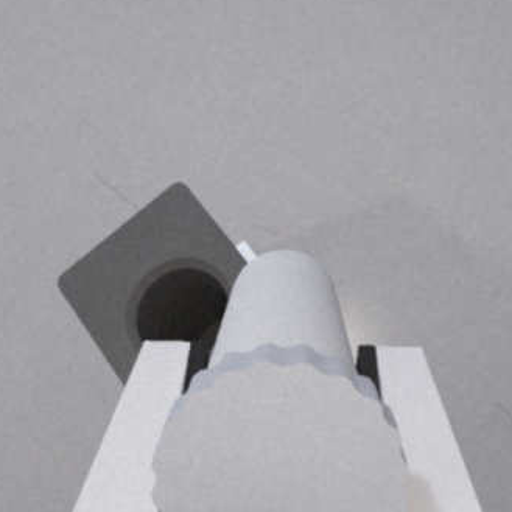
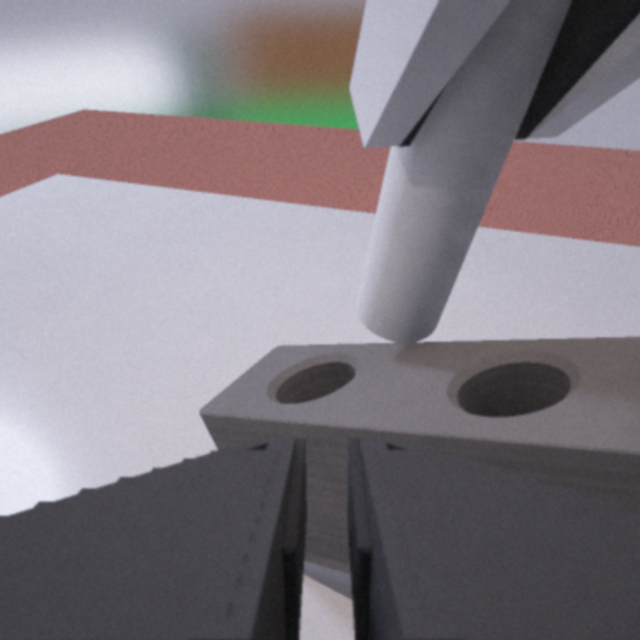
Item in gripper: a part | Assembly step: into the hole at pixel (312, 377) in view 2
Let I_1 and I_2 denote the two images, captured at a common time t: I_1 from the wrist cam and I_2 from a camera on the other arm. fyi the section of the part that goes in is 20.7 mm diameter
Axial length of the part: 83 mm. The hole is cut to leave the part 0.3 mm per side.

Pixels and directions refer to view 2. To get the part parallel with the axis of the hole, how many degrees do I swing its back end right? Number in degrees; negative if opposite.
-20.5

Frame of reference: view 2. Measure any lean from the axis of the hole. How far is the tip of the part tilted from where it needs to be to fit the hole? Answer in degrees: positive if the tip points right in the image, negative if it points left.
-20.5°

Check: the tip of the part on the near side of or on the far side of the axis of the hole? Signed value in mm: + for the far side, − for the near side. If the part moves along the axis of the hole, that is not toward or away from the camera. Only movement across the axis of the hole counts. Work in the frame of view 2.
5.2

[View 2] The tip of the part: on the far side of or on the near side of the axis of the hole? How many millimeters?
far side, 5.2 mm

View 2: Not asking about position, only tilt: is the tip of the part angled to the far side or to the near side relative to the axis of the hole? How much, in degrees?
far side, 28.2°
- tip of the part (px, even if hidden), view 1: (284, 301)
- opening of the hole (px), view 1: (179, 312)
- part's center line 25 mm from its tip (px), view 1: (283, 334)
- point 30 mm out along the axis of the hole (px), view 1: (116, 260)
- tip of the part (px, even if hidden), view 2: (396, 314)
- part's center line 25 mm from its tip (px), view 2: (424, 227)
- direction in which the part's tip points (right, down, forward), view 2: [-0.12, 0.55, 0.83]
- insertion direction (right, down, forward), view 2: [0.30, 0.81, 0.50]
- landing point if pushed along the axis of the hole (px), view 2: (402, 339)
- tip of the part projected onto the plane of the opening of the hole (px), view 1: (292, 312)
